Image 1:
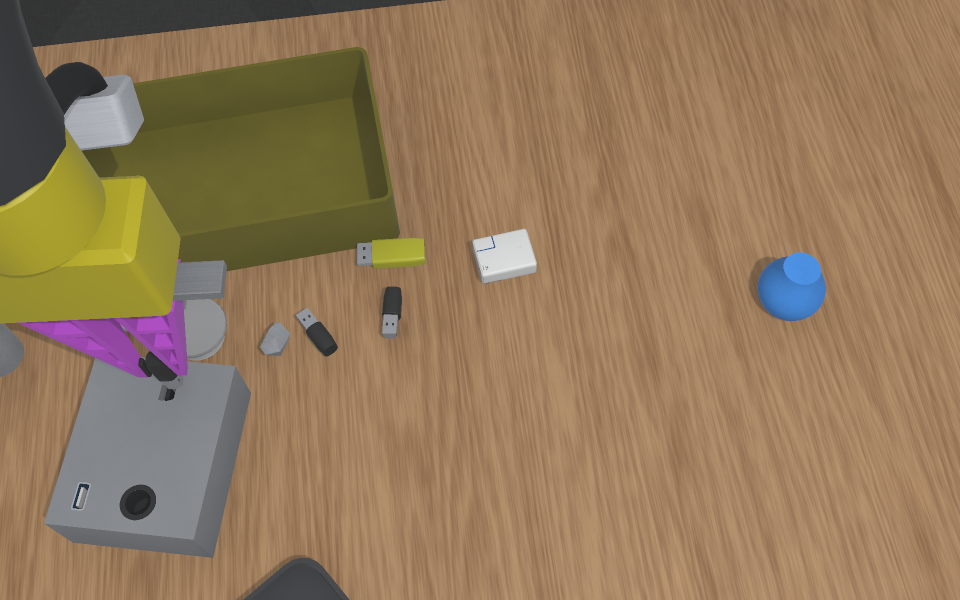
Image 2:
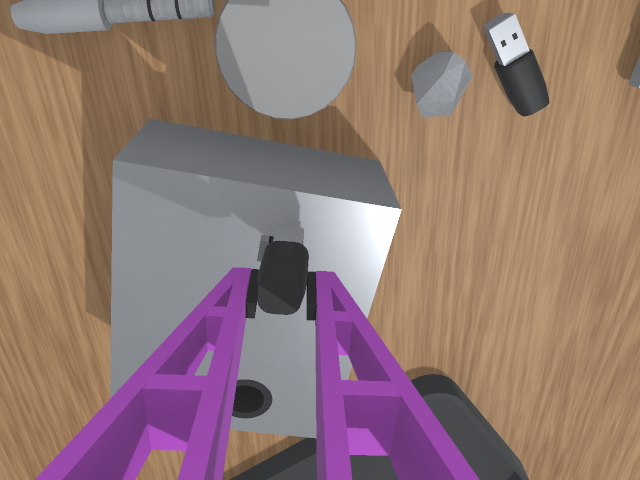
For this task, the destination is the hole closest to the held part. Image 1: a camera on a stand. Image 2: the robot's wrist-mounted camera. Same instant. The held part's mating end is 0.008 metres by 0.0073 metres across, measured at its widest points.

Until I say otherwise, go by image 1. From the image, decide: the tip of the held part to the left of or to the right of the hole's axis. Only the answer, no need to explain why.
right

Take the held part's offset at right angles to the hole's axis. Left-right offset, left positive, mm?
-4 mm

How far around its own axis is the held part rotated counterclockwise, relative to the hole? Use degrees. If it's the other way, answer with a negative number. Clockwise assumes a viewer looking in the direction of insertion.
+8.0

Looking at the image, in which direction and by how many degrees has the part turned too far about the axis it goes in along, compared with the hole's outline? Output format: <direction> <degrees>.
counterclockwise 8.0

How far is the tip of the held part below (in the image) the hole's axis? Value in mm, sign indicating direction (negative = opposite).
-6

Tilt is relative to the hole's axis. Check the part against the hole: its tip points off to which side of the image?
Right

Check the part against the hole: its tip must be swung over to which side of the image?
Left
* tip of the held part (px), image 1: [176, 381]
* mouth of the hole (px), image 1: [167, 393]
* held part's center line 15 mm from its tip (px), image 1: [165, 370]
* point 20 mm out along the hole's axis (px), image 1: [155, 378]
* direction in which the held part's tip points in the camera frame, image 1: [0.10, 0.47, 0.88]
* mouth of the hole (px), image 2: [273, 250]
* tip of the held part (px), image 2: [290, 236]
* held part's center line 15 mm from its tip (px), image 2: [285, 264]
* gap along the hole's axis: 2 mm
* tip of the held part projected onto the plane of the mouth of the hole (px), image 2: [290, 233]
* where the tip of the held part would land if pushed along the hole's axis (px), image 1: [177, 383]

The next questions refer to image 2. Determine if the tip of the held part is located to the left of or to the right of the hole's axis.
right

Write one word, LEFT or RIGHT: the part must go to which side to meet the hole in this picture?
LEFT
